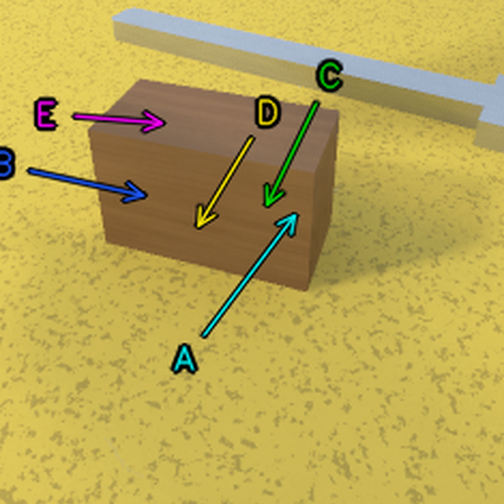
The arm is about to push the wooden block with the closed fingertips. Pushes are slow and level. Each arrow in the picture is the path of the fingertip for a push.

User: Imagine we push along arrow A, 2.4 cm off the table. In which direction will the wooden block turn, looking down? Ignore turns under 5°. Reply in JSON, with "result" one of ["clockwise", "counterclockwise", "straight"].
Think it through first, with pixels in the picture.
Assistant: The push goes from (204, 335) to (294, 215).
In the picture, it goes mostly up.
The center of mass is at (218, 178). Projected to the push's height, it's at (219, 184).
The push's line passes right of the center of mass.
Pushing up, right of the center of mass, turns it counterclockwise.
Answer: {"result": "counterclockwise"}
